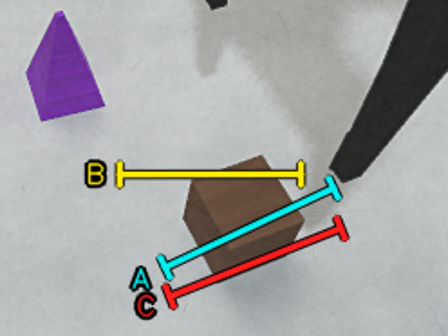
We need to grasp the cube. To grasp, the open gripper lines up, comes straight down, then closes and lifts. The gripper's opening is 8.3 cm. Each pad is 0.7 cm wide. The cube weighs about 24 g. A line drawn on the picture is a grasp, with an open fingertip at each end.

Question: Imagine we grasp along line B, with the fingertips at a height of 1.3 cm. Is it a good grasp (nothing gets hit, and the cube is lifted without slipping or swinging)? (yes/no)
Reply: no
